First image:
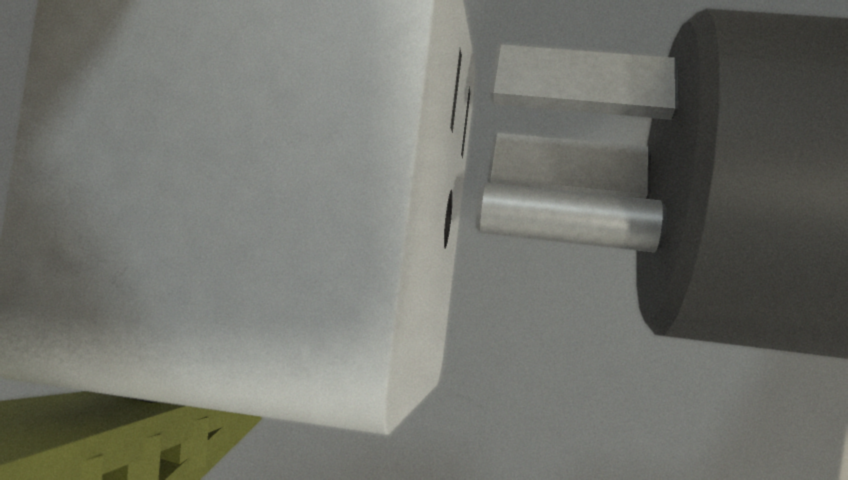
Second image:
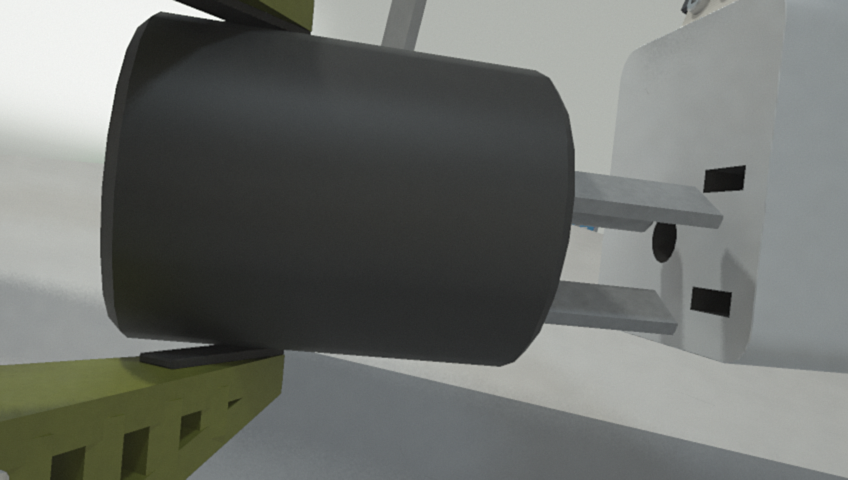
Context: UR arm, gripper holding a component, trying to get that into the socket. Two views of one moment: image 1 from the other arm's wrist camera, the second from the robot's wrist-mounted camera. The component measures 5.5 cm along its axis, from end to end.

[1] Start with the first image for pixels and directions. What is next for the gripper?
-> Roll the component 29 deg counterclockwise, as seen from its back end. Then push it straight in.
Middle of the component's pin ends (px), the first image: (485, 158)
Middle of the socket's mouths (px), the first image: (455, 159)
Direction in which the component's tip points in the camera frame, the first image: [-0.99, -0.11, 0.13]
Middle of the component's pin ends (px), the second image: (668, 237)
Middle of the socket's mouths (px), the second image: (690, 239)
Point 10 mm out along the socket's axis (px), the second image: (606, 229)
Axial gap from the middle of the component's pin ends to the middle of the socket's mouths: 2.9 mm
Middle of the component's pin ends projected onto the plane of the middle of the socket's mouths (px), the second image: (692, 240)
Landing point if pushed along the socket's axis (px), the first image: (455, 155)
